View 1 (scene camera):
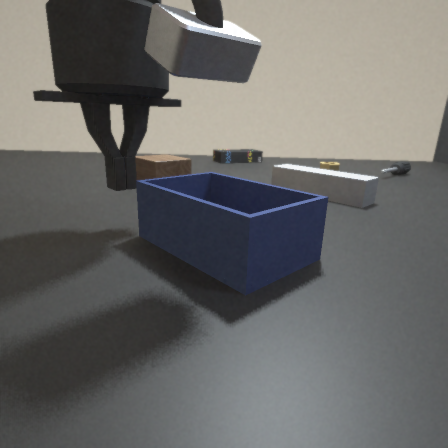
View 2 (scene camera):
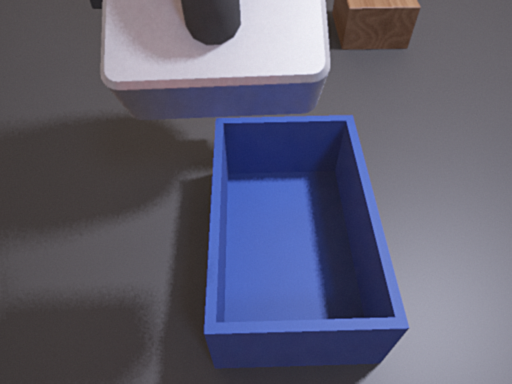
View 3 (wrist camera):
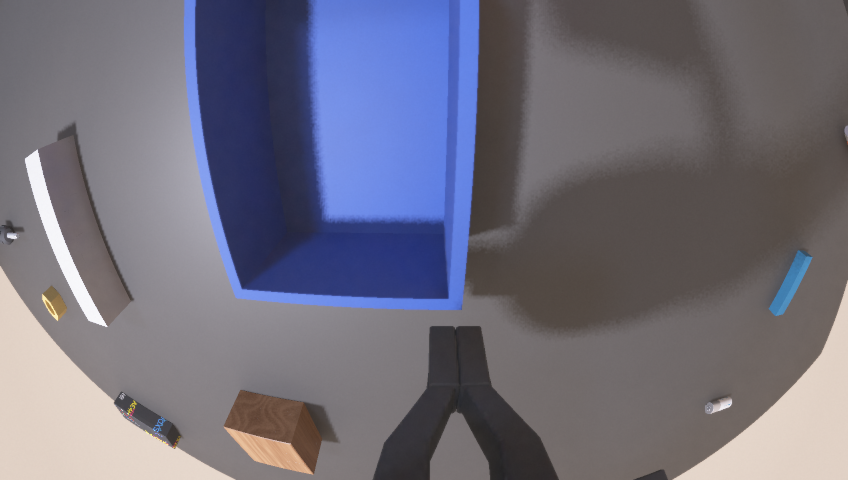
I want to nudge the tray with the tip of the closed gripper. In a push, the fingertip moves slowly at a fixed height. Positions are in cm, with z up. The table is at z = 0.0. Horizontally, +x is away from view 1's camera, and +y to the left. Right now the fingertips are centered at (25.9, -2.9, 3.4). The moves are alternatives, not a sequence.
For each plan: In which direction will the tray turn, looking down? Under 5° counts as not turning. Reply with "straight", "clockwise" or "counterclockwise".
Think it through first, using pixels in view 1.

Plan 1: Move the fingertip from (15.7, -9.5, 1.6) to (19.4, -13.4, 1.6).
Center of mass: (224, 225)
Path: (192, 266) to (261, 242)
Looking along the push, its line passes 3.8 cm right of the center of mass.
Pushing on the right turns it counterclockwise.
Answer: counterclockwise

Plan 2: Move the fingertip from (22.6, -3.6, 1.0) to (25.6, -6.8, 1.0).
Center of mass: (224, 225)
Path: (119, 229) to (171, 218)
Looking along the push, its line passes 5.3 cm left of the center of mass.
Pushing on the left turns it clockwise.
Answer: clockwise
